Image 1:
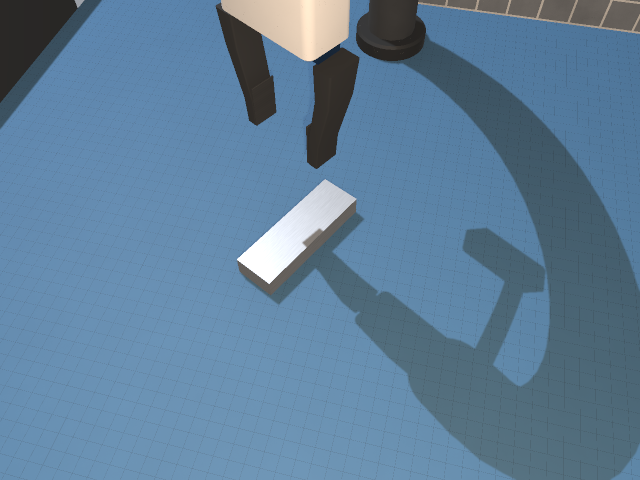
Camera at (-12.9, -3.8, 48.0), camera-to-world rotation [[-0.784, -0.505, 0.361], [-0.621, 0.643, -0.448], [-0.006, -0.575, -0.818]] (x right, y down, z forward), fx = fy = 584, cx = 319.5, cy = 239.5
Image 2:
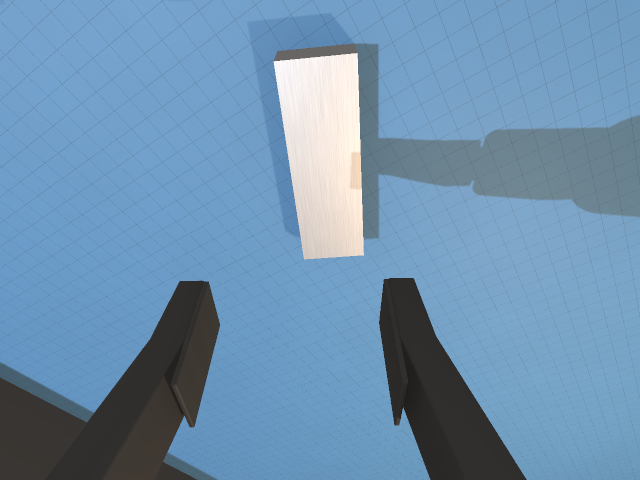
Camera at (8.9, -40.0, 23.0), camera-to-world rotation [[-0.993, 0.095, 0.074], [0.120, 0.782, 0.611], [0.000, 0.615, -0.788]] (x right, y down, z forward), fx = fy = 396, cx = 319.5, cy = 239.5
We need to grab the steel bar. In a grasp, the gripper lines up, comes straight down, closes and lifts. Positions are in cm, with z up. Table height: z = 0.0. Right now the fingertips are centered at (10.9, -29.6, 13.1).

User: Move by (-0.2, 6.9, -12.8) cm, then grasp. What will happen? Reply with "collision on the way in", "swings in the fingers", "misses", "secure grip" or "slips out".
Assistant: swings in the fingers

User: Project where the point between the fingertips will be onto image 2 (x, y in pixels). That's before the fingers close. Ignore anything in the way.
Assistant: (323, 236)

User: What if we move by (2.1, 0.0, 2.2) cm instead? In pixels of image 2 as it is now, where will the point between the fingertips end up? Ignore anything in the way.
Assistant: (230, 359)

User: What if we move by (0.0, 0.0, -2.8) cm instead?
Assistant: (300, 253)

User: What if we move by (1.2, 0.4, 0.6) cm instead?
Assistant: (265, 326)

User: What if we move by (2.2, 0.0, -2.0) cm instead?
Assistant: (246, 269)

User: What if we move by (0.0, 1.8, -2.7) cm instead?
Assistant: (306, 283)

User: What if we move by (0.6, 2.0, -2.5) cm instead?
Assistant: (295, 292)
